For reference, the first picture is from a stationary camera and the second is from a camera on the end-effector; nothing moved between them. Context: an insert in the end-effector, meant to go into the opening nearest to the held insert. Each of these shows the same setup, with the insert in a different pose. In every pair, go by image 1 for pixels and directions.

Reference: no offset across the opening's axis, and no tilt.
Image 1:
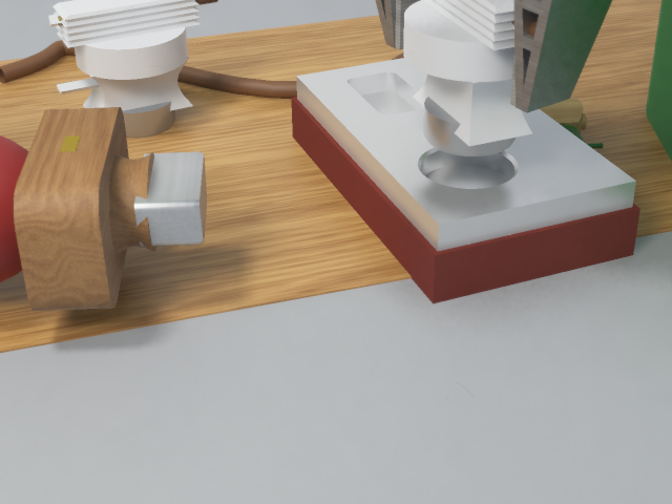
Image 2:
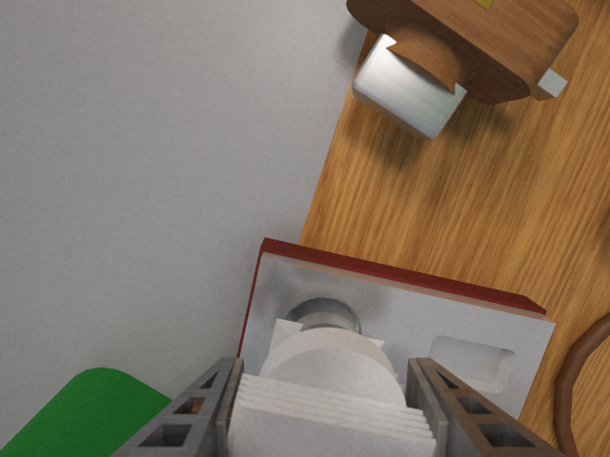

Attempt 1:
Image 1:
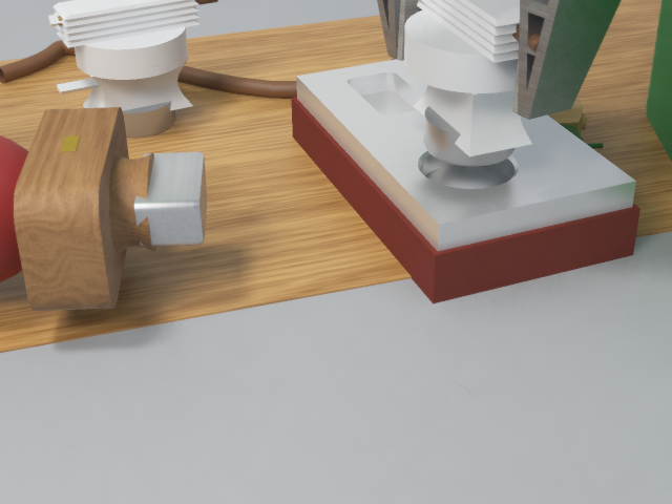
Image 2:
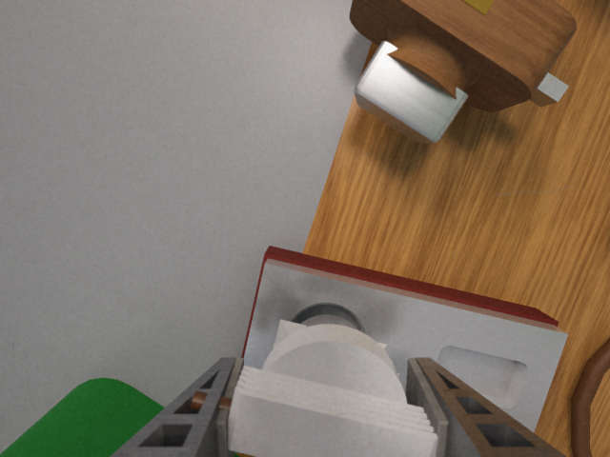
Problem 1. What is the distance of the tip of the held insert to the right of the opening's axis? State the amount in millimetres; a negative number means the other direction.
+0.2

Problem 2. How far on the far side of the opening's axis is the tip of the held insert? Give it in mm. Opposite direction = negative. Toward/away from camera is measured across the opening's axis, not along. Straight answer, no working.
+0.3

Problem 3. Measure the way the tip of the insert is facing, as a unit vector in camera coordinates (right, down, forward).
[0.01, 0.85, 0.53]

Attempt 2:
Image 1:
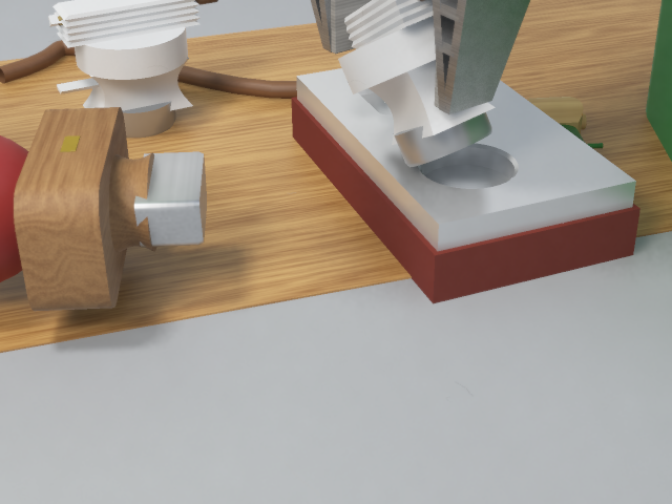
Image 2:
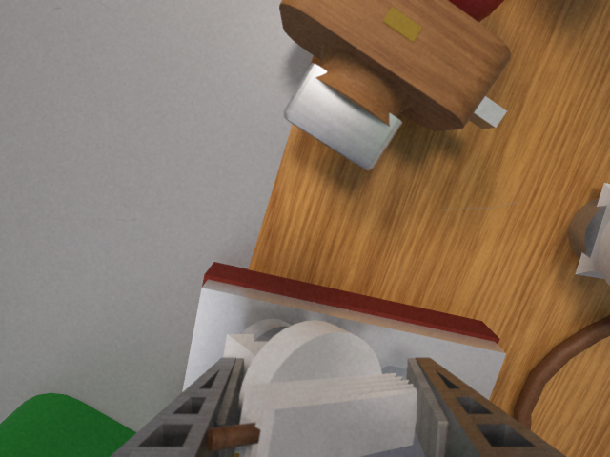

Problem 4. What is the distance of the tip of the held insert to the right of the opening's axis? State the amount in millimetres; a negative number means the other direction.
-5.2

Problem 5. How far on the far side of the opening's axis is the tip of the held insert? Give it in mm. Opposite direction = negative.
-4.3

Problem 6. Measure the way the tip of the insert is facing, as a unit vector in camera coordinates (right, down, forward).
[0.39, 0.91, 0.12]

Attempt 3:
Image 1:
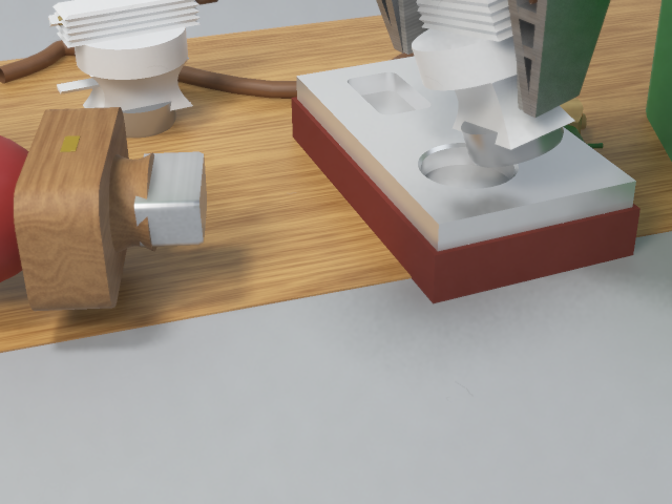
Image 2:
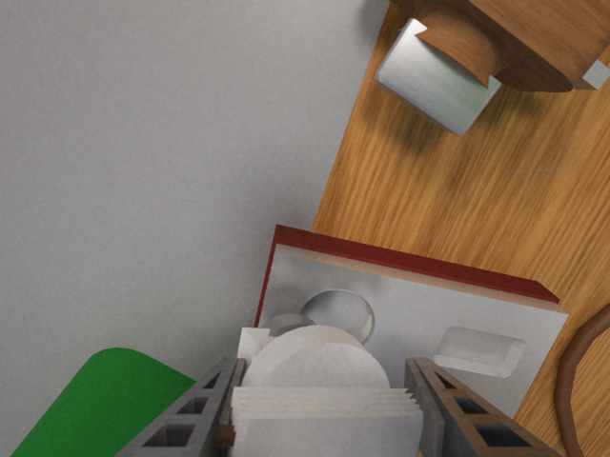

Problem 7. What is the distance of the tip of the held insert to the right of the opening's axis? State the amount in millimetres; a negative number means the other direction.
+13.3

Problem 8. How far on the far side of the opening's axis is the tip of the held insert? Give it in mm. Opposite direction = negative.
-11.4

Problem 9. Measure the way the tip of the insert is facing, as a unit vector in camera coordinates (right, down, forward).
[0.32, 0.88, 0.36]

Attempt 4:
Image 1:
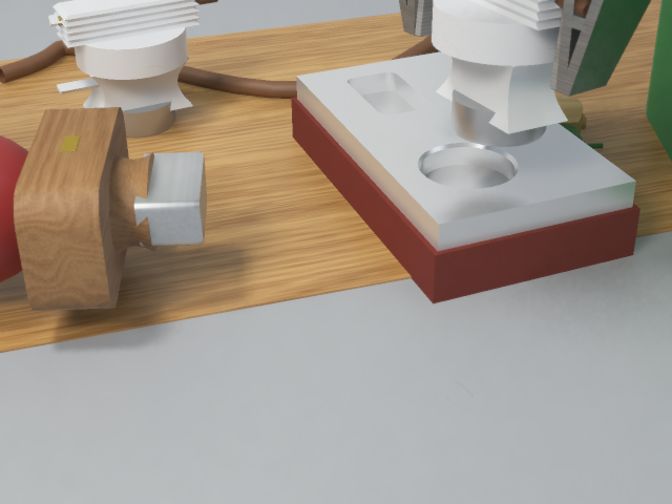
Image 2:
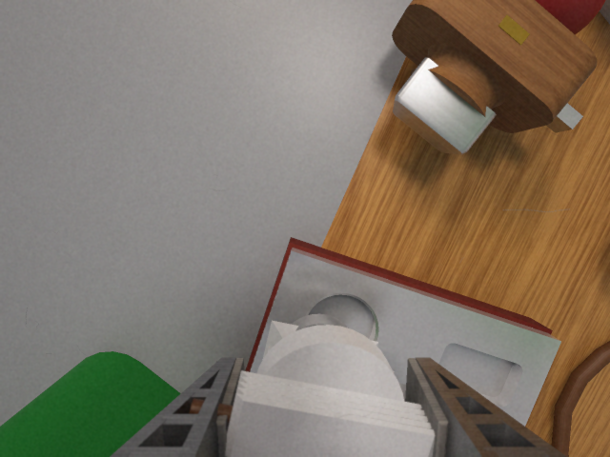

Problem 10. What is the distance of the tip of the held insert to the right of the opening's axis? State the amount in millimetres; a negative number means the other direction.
+7.7

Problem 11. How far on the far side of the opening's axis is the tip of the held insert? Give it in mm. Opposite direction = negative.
-5.4

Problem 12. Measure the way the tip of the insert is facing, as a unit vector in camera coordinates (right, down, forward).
[0.01, 0.88, 0.47]
